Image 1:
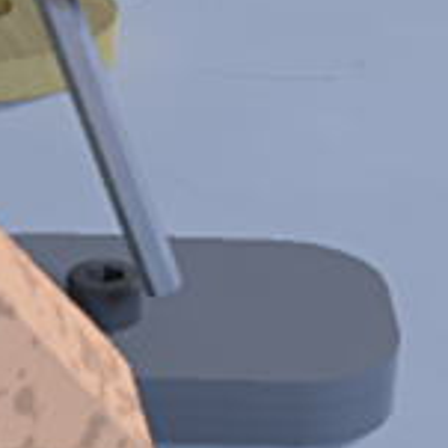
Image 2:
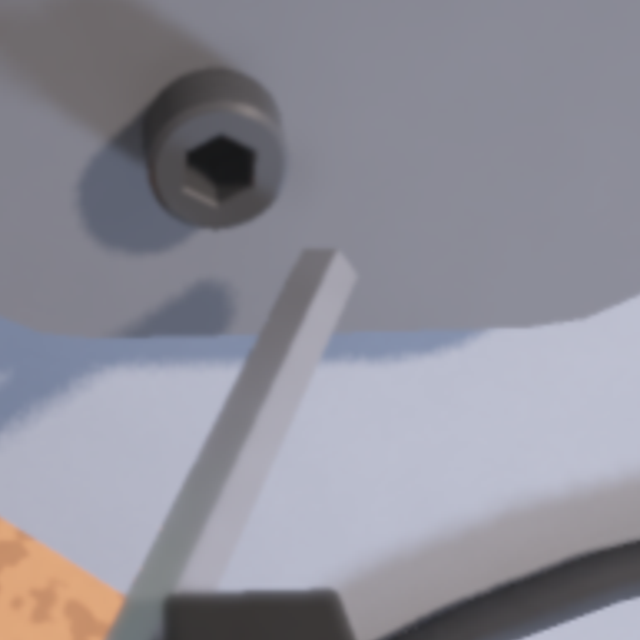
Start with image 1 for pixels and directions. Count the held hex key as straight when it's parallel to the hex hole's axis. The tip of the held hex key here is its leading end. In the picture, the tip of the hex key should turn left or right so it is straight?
left
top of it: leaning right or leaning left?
left
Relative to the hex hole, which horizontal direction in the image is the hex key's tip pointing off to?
Right
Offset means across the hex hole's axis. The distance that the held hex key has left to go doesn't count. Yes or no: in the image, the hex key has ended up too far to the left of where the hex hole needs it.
No
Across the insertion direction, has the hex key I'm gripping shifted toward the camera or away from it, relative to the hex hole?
It has shifted toward the camera.
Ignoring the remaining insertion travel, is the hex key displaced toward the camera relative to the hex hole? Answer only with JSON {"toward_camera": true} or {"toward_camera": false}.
{"toward_camera": true}
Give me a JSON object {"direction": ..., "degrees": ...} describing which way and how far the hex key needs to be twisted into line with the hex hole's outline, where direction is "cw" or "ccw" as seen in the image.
{"direction": "ccw", "degrees": 21}
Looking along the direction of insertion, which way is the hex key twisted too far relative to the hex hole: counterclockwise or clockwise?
clockwise
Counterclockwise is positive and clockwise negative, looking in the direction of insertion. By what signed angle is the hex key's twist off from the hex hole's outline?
-21°
